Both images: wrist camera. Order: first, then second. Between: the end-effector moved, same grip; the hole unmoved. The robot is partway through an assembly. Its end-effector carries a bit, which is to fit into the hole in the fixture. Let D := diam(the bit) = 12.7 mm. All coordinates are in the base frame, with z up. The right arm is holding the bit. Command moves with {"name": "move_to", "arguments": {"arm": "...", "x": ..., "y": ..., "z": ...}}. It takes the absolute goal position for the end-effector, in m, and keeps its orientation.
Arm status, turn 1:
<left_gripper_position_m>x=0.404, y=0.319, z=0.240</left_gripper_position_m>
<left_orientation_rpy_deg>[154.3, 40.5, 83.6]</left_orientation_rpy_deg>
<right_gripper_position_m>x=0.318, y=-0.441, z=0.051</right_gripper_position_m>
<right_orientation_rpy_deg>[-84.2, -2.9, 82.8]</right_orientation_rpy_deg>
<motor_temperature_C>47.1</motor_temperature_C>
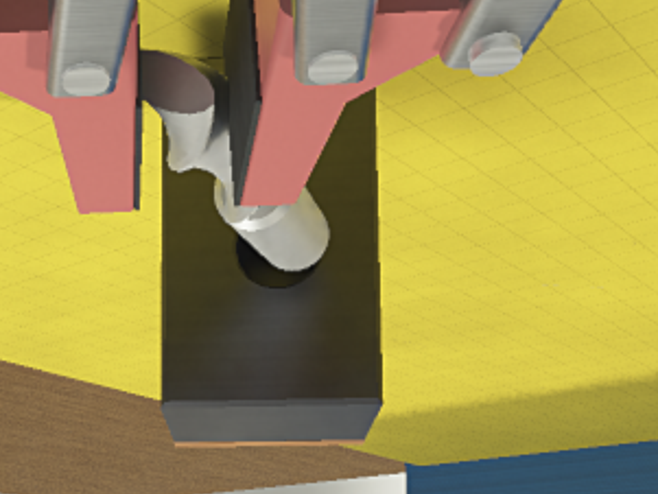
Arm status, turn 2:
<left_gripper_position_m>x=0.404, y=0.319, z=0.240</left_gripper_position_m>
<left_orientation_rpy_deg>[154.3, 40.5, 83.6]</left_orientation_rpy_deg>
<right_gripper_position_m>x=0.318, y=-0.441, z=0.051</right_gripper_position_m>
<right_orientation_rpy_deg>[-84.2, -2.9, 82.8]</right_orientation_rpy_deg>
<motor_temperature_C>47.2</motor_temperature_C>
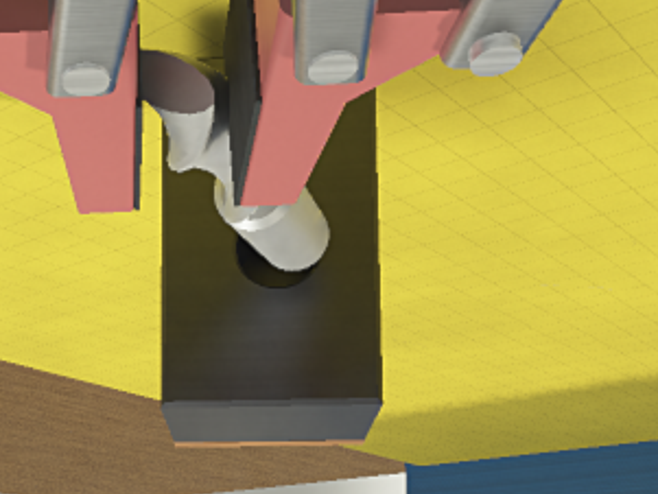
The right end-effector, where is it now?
x=0.318, y=-0.441, z=0.051
